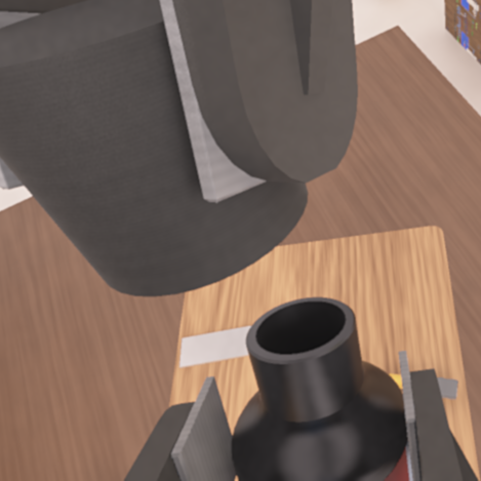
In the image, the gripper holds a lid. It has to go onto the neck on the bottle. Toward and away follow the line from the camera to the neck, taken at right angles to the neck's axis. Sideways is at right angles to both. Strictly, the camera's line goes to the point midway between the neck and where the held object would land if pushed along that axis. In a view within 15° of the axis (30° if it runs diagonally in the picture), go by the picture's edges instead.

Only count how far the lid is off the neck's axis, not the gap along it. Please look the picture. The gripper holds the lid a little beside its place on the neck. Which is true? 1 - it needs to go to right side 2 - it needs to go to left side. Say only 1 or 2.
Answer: 1
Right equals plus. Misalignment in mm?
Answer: -9 mm
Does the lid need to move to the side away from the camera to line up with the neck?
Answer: Yes
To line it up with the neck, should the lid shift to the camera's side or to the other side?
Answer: the other side
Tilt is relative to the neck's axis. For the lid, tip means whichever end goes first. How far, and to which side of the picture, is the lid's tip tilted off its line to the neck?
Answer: 11° to the right
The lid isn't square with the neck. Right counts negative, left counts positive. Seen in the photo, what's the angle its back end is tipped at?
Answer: 11°
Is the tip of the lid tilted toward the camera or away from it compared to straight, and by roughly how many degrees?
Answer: Away from the camera, 11°
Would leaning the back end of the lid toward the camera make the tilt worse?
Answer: Yes
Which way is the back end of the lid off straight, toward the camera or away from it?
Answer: Toward the camera, by 11°.
